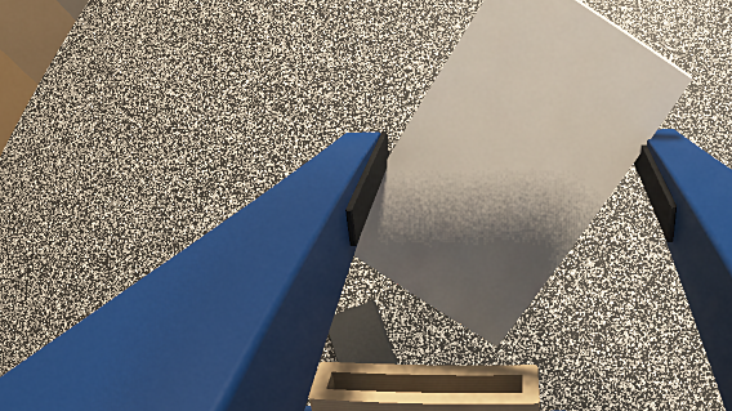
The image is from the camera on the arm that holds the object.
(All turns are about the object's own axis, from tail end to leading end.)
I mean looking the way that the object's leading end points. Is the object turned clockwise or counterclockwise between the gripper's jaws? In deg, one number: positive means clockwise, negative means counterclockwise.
9

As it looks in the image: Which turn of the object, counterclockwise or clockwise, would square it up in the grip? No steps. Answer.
Counterclockwise
